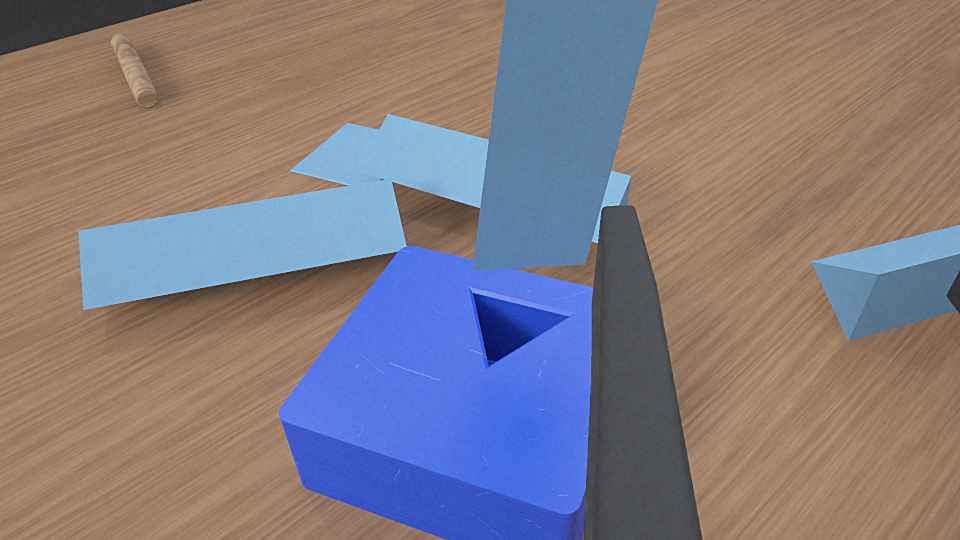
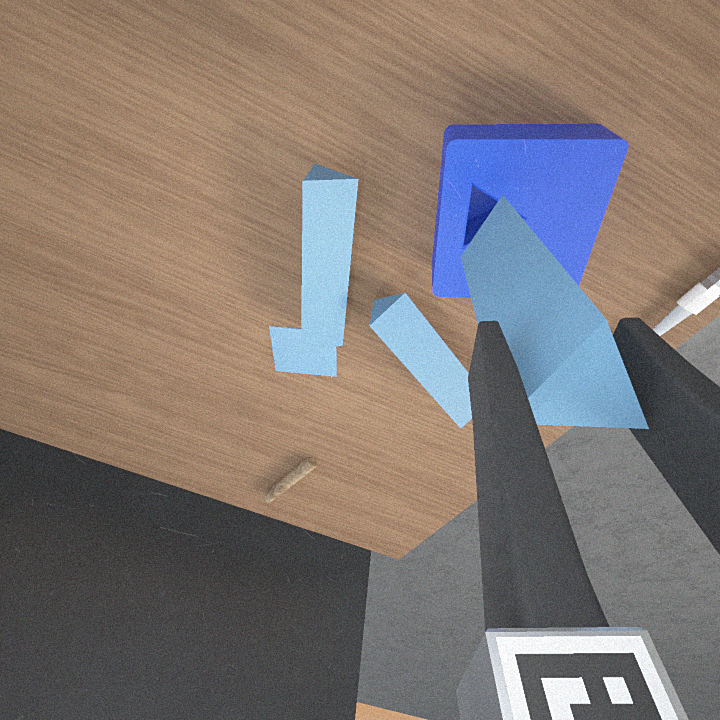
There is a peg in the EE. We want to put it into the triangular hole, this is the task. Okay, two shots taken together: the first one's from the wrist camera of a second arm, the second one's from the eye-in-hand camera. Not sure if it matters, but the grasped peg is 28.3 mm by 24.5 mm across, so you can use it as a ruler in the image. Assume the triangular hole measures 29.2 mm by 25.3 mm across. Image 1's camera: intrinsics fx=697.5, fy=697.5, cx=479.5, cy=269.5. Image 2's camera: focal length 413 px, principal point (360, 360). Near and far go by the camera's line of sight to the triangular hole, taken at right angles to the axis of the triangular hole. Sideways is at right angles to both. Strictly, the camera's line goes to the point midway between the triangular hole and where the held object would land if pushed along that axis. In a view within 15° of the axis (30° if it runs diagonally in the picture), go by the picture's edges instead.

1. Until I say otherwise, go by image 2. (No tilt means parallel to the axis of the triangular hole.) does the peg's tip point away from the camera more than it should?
yes
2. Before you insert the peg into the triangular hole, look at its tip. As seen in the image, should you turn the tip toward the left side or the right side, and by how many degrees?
The right side, 3 degrees
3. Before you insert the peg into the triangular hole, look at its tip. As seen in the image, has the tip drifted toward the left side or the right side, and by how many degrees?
The left side, 3 degrees
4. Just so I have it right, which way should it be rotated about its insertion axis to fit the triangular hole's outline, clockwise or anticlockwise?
Anticlockwise
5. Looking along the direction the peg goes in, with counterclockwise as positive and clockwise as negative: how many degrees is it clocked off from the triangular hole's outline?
-28°
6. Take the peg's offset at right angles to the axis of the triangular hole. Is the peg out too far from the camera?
No
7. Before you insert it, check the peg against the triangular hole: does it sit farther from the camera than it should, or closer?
Closer
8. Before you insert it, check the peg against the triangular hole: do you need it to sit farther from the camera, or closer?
Farther
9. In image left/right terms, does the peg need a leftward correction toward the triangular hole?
Yes
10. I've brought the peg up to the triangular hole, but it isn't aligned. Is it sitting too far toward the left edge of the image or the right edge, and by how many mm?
The right edge, 2.1 mm
